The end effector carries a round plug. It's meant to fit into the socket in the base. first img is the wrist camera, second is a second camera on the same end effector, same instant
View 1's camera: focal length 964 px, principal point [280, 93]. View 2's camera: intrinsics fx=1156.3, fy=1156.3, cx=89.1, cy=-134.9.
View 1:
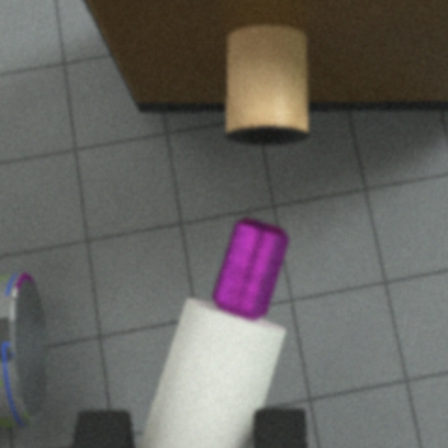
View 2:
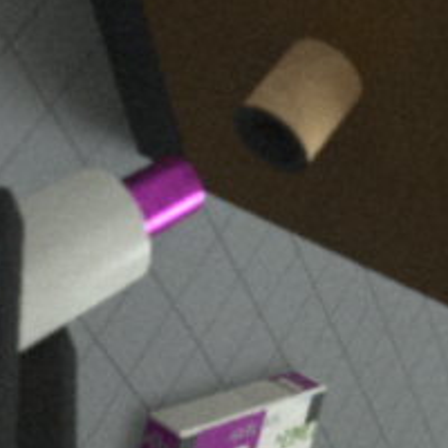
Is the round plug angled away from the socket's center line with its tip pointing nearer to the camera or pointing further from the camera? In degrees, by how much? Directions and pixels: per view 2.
11 deg further
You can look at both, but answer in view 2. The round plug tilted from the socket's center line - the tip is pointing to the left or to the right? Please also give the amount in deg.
16 deg right
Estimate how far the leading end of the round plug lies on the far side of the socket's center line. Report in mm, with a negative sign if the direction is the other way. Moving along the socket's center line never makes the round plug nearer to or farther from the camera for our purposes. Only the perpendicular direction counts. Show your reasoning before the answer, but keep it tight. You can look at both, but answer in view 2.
View 2: tip at [186, 180], socket at [270, 139]
View 1: tip at [265, 222], socket at [267, 135]
Let g be the gap along the axis, d the offset away from view 2's camera, and s the offset to the right in view 2
s ≈ -5.2 mm
In view 2 it looks 11.7 mm out along the axis: 0.86 g + 0.51 d + 0.01 s = 11.7
In view 1 it looks -0.4 mm across the axis (right is positive): 0.84 d + 0.55 s = -0.4
Solving: g = 11.9 mm, d = 2.9 mm
Answer: 2.9
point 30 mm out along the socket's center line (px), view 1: [268, 347]
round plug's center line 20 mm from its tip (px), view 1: [223, 354]
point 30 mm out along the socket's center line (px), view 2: [140, 300]
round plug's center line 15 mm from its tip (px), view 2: [104, 226]
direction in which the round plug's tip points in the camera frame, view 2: [0.76, -0.23, 0.61]
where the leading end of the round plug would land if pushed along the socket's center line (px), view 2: [234, 123]
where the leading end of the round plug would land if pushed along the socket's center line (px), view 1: [264, 145]
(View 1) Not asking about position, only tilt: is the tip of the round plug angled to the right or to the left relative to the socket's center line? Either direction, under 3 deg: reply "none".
right
